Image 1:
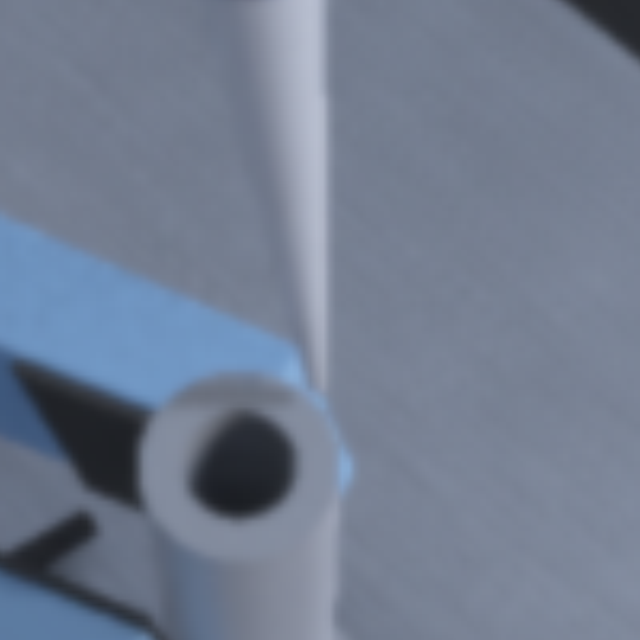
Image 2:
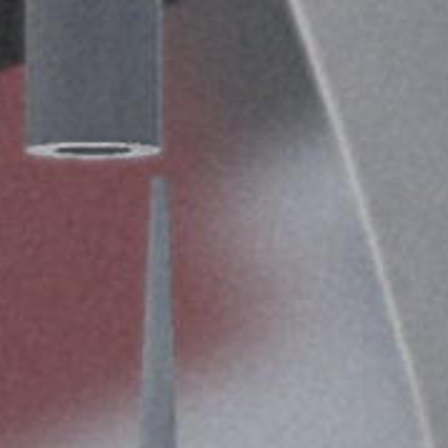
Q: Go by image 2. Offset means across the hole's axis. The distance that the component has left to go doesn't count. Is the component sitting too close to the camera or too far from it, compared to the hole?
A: Too far
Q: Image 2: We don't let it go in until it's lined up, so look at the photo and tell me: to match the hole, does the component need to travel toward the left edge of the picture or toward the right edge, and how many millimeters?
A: Toward the left edge, 5.7 mm
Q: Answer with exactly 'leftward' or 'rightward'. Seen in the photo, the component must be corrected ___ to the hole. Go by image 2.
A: leftward
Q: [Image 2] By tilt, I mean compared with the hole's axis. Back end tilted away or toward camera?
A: toward
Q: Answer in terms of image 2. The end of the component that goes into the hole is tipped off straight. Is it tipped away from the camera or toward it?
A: away
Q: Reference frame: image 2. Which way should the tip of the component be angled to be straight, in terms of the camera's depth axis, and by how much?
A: Toward the camera, 4°
